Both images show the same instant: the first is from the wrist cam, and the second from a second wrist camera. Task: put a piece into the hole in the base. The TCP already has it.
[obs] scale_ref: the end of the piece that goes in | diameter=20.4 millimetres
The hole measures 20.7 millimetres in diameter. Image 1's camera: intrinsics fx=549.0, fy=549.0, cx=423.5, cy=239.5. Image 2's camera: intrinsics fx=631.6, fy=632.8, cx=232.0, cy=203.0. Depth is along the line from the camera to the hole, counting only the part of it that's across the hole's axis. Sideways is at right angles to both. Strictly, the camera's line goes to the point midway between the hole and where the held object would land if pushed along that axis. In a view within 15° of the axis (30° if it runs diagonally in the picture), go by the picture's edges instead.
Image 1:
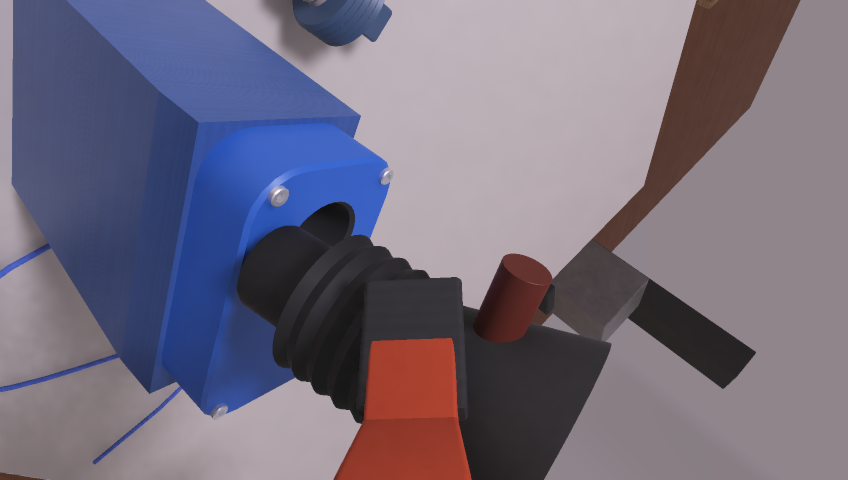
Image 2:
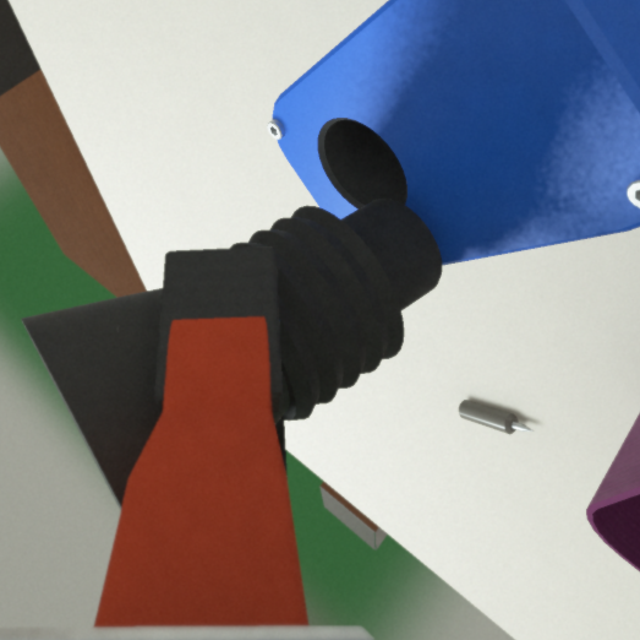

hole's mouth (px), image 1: (321,241)
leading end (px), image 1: (271,264)
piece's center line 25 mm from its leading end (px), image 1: (361,324)
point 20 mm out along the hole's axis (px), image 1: (379,289)
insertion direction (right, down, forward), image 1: [-0.74, -0.55, 0.39]
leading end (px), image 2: (403,243)
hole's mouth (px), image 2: (360,169)
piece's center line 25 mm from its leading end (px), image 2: (302,307)
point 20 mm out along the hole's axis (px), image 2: (288,224)
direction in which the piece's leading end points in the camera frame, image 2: [0.83, -0.43, 0.36]
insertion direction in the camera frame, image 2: [0.74, -0.53, 0.41]
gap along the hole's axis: 0.0019 m
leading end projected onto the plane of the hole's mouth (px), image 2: (409,238)
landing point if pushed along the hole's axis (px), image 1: (265,259)
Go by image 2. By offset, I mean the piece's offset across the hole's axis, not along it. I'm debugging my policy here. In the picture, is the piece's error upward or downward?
Downward
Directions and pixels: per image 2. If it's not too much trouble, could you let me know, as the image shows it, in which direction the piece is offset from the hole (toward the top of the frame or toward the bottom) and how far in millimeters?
Toward the bottom of the frame, 16.5 mm
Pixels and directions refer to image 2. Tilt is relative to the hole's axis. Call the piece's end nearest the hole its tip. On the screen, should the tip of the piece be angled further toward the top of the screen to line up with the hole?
Yes
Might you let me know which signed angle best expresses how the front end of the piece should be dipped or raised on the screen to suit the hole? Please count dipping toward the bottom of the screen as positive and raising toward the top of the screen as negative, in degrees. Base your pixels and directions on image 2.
-8°
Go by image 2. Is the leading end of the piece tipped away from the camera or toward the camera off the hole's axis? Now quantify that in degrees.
toward, 2°
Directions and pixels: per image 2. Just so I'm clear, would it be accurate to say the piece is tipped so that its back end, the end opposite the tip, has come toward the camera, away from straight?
No
